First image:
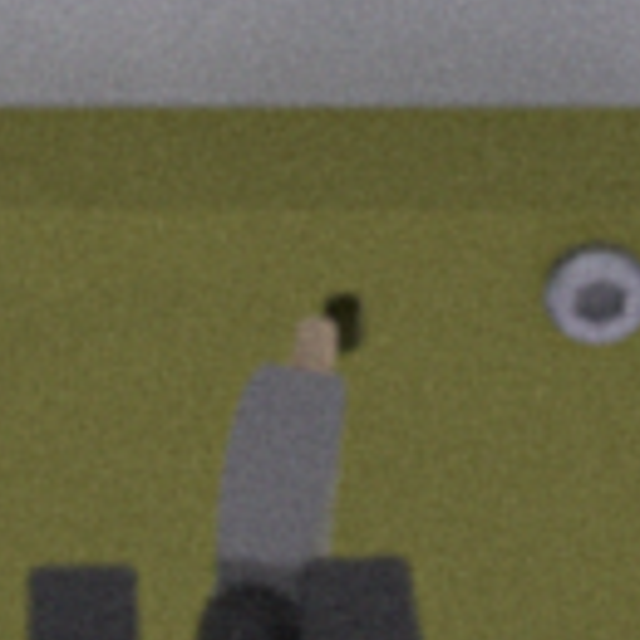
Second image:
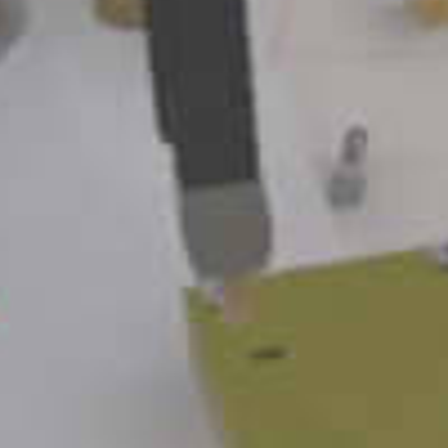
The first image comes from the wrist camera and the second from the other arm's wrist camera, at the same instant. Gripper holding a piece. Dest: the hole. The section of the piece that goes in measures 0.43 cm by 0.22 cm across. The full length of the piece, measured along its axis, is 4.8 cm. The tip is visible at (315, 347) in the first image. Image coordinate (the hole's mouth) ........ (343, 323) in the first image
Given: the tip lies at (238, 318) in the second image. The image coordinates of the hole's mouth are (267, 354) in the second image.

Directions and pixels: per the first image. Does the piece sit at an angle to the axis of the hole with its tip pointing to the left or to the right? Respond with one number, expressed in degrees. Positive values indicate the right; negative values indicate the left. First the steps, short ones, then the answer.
Tip at (315, 347)
20 mm back along its center line: (272, 545)
If it were straight, that would be at (329, 564)
The difference has a component of 55.6 px to the left
At about 18.78 px/mm, that's 55.6 / 18.78 = 3.0 mm
Its rear end leans asin(3.0 / 20) = 9° that way, so its tip points to the right
Answer: 9
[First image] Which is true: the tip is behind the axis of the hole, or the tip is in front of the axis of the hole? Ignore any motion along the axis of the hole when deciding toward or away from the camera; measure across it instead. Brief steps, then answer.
The first image: tip at (315, 347), hole at (343, 323)
The second image: tip at (238, 318), hole at (267, 354)
Let g be the gap along the axis, d the offset away from the first image's camera, and s the offset to the right in the first image
s ≈ -1.8 mm
In the first image it looks 1.3 mm out along the axis: 0.57 g + 0.82 d + 0.01 s = 1.3
In the second image it looks 5.2 mm out along the axis: 0.83 g + 0.13 d + 0.54 s = 5.2
Solving: g = 8.1 mm, d = -4.0 mm
Answer: in front
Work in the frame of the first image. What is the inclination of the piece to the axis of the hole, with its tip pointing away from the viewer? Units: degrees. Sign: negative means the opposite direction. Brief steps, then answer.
Tip at (315, 347)
20 mm back along its center line: (272, 545)
If it were straight, that would be at (329, 564)
The difference has a component of 18.7 px toward the viewer
At about 14.95 px/mm, that's 18.7 / 14.95 = 1.3 mm
Its rear end leans asin(1.3 / 20) = 4° that way, so its tip points away from the viewer
Answer: 4
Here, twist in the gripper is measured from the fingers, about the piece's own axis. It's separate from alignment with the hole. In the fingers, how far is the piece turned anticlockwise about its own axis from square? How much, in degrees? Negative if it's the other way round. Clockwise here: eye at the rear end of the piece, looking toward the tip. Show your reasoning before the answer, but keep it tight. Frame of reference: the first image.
Across its tip, its midline runs from (297, 344) to (334, 350)
Square in the fingers, that would run from (297, 346) to (334, 349)
So it's rolled about 4° clockwise
Answer: -4
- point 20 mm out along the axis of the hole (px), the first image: (360, 526)
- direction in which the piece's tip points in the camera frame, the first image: [0.18, -0.37, 0.91]
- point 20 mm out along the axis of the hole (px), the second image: (255, 230)
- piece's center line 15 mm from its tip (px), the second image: (226, 233)
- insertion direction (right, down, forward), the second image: [0.02, 0.75, 0.66]
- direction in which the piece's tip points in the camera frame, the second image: [0.03, 0.64, 0.77]
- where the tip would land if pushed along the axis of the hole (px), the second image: (244, 367)
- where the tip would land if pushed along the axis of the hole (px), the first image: (310, 272)
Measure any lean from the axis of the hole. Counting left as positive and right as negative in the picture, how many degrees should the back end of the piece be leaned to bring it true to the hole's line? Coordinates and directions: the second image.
-2°
